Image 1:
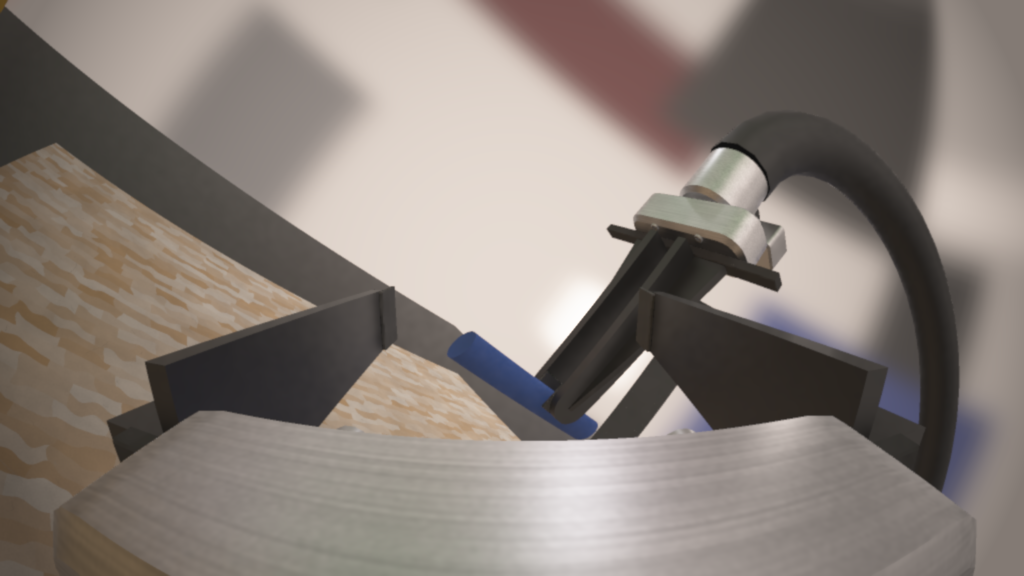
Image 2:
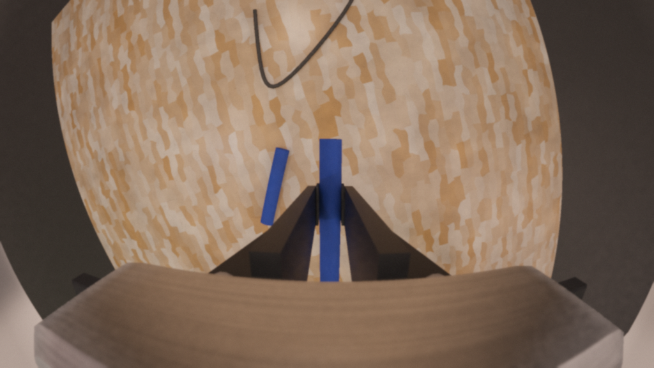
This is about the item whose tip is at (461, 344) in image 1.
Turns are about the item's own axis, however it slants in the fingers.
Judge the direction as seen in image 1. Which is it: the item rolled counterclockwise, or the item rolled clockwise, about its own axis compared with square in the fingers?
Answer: Clockwise
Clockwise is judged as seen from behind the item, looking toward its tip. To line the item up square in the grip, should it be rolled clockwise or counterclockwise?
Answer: Clockwise
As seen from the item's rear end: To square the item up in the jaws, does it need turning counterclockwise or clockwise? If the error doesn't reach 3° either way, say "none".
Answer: Clockwise
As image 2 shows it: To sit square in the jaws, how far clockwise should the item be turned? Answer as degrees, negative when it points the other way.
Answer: 30
